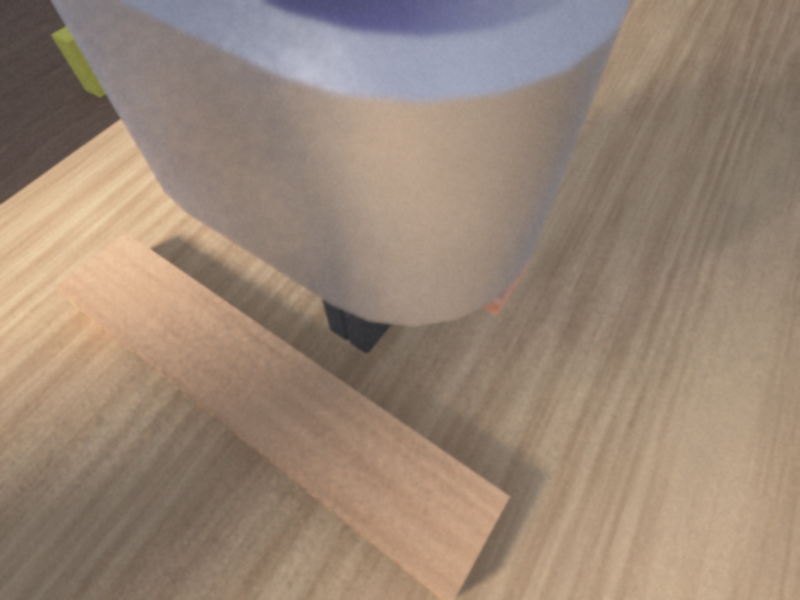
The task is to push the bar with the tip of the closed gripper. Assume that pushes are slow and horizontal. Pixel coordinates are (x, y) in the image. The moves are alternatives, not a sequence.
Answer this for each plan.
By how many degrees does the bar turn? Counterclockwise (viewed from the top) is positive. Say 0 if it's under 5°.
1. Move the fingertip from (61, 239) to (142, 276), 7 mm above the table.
0
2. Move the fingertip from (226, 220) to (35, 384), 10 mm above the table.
36
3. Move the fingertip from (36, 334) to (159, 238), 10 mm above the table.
-24
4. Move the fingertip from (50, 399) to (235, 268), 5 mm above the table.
-32
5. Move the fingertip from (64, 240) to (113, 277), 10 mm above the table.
0
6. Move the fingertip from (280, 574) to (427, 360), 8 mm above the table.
38
